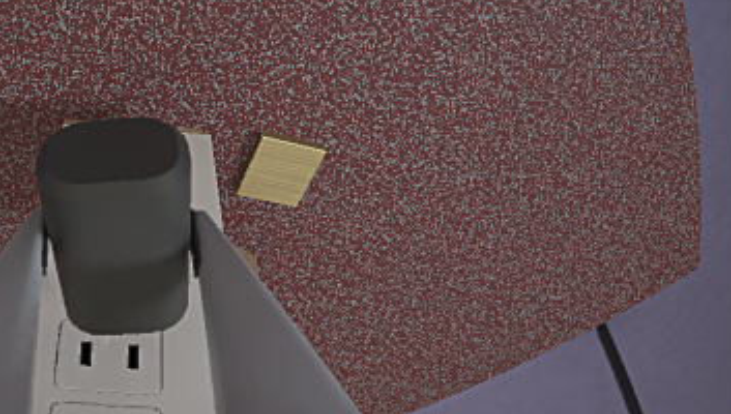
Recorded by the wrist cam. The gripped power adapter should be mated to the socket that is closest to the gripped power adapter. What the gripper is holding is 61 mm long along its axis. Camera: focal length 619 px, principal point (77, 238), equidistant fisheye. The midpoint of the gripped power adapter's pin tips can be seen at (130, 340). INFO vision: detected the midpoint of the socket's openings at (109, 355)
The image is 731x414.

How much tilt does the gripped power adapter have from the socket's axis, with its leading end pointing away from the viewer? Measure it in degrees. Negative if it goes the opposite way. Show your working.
If it were straight, the gripped power adapter would be seen about 34° from end-on
It's seen about 33° from end-on
Its rear end leans 34 - 33 = 1° toward the viewer, so its leading end points away from the viewer
Final answer: 1
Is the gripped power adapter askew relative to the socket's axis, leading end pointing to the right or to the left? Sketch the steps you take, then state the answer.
Leading end at (130, 340)
50 mm back along its center line: (116, 195)
If it were straight, that would be at (153, 192)
The difference has a component of 36.5 px to the left
At about 5.3 px/mm, that's 36.5 / 5.3 = 6.9 mm
Its rear end leans asin(6.9 / 50) = 8° that way, so its leading end points to the right
Final answer: right
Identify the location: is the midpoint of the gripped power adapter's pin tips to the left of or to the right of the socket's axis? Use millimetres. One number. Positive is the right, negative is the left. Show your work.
Leading end at (130, 340), socket at (109, 355)
Gap along the axis ≈ 11.5 mm
Pushed straight in, it lands at (126, 364)
Its miss has a component of 18.2 px to the right
Scale that way ≈ 3.76 px/mm
Offset = 18.2 / 3.76 = 4.8 mm
Final answer: 4.8
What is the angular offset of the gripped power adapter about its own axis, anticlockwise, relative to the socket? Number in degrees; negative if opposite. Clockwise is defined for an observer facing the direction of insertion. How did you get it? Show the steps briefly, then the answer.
Across its leading end, its midline runs from (102, 342) to (159, 338)
Matched to the socket, that would run from (102, 340) to (159, 340)
So it's rolled about 3° anticlockwise
Final answer: 3
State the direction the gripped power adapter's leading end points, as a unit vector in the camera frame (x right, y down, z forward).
[0.12, 0.67, 0.73]
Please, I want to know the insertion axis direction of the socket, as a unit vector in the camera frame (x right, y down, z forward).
[-0.02, 0.68, 0.73]
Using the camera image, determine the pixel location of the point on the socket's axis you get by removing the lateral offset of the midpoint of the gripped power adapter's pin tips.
(112, 330)
